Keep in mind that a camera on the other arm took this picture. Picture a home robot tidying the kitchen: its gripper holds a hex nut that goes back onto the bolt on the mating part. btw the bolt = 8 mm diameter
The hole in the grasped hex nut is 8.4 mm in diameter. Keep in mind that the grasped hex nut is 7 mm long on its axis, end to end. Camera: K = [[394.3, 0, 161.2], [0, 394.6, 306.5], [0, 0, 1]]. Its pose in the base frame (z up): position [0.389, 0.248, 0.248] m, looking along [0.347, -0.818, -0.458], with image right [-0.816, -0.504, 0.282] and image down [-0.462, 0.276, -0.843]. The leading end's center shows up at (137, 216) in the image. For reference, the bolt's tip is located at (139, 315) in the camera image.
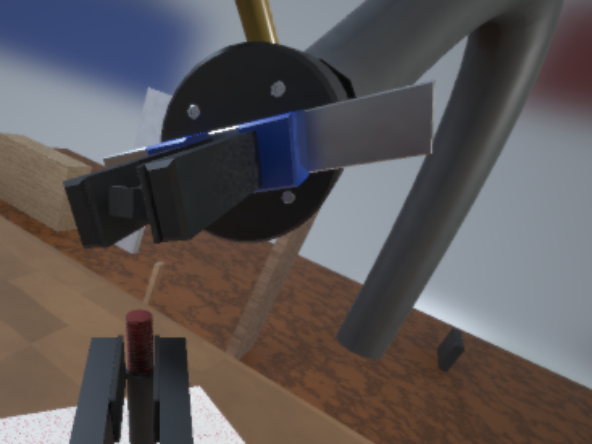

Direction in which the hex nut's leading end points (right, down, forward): [-0.05, 0.94, 0.32]
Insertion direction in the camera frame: [0.00, 0.89, 0.45]
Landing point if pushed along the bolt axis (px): (140, 318)
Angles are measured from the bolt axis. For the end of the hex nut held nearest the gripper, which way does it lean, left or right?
right
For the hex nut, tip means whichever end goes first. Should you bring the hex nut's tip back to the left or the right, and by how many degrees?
The right, 3°
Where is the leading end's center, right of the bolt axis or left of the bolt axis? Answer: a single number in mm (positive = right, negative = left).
0.4
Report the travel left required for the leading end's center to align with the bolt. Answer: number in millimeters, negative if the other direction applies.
0.4
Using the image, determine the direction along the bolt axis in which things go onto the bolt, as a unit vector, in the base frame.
[-0.26, -0.12, -0.96]
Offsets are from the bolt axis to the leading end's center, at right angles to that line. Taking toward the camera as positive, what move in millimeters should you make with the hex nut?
-2.0 mm
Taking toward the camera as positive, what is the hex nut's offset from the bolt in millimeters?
2.0 mm
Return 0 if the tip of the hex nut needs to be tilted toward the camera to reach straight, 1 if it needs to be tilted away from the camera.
1
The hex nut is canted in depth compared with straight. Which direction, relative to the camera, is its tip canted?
Toward the camera
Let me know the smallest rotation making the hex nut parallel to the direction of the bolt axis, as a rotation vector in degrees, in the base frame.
[-8, -1, 2]
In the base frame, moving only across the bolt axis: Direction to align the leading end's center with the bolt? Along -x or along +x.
+x
